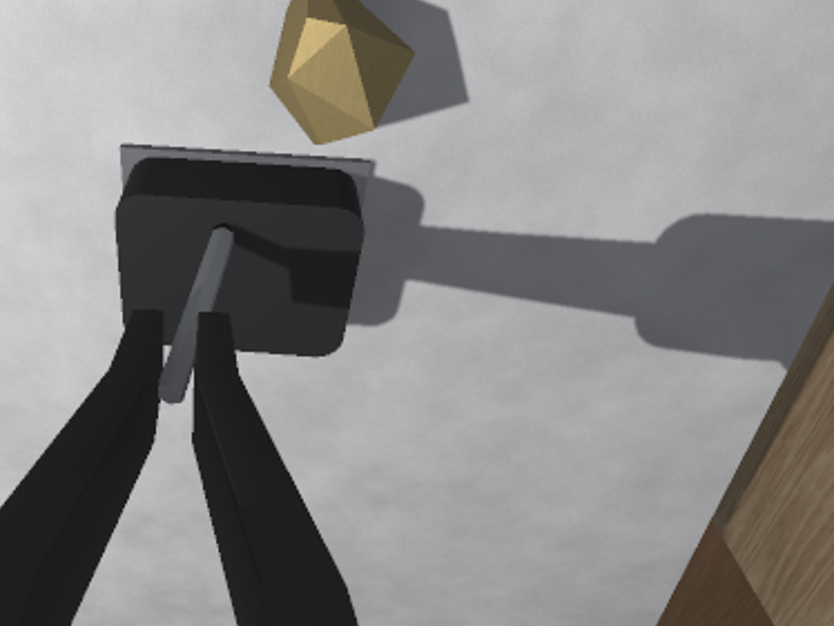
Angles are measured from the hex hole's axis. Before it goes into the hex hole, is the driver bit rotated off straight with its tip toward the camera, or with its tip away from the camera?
It's rotated with its tip toward the camera.
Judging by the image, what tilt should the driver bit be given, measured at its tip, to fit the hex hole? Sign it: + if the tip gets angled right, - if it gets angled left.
-7°
